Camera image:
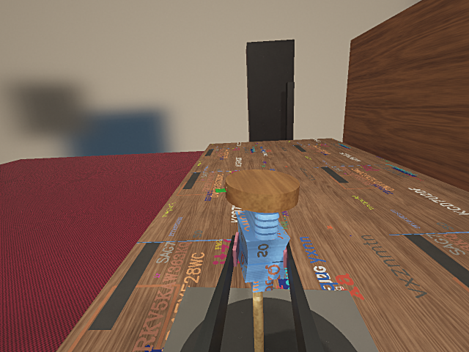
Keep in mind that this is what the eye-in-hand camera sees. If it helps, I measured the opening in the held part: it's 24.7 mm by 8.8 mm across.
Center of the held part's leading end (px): [257, 276]
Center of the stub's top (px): [257, 286]
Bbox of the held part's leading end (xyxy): [243, 261, 273, 293]
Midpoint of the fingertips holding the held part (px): [259, 240]
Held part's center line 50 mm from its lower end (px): [260, 212]
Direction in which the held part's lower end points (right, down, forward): [-0.01, 0.95, 0.30]
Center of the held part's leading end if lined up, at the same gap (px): [257, 278]
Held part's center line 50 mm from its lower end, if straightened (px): [255, 211]
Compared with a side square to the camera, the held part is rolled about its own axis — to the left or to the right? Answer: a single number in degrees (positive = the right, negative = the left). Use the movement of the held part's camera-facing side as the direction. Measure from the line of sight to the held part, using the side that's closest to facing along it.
16
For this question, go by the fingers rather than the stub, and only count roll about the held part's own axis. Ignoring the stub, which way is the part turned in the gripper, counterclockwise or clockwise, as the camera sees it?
It's turned counterclockwise in the gripper.
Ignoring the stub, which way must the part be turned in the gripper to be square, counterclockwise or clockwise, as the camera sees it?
It must be turned clockwise in the gripper.
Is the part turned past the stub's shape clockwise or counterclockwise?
counterclockwise
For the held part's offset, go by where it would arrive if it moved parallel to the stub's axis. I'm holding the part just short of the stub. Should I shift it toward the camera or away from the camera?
I should shift it toward the camera.
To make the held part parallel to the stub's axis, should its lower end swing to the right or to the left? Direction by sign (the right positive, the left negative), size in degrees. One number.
4
